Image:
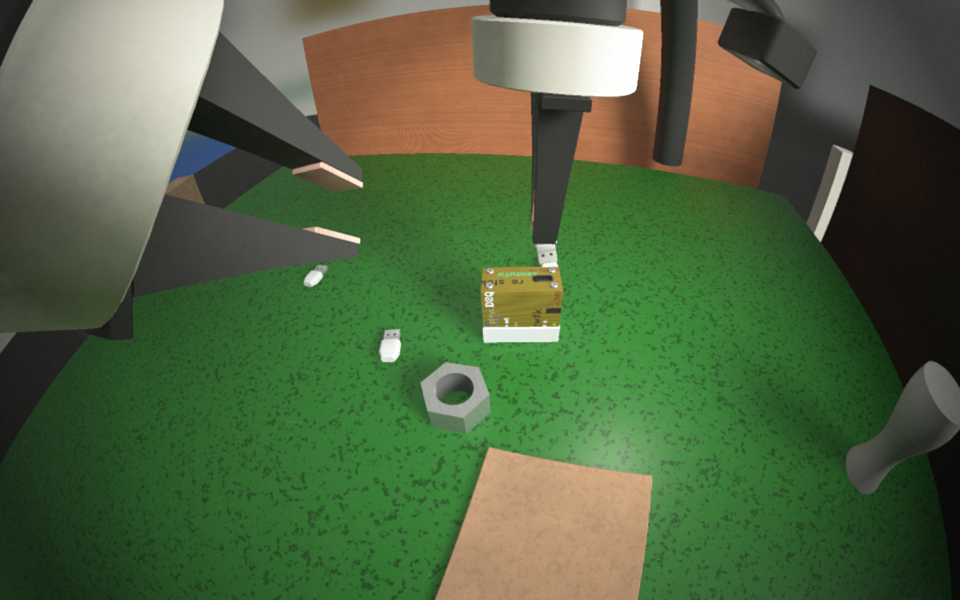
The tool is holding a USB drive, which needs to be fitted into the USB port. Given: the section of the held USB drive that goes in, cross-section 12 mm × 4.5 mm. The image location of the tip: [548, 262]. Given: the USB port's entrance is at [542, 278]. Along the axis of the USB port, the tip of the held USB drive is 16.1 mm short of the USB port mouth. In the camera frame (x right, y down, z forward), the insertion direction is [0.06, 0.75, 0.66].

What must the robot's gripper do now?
Swing the USB drive's rear end 12 degrees right and 15 degrees toward the camera, pivoting on its tip. Move the USB drive 3.0 mm left and 2.8 mm away from the camera. Then guide it straight in.
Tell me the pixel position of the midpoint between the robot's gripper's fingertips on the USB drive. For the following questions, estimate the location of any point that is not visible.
[542, 233]
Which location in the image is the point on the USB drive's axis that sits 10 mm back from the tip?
[545, 247]
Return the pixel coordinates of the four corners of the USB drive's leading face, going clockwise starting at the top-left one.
[539, 262], [556, 259], [557, 261], [539, 264]
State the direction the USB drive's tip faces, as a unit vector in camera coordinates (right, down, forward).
[0.21, 0.89, 0.40]
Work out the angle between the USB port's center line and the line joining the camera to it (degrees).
52
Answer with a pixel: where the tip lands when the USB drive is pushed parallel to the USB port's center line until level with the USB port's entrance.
[546, 281]
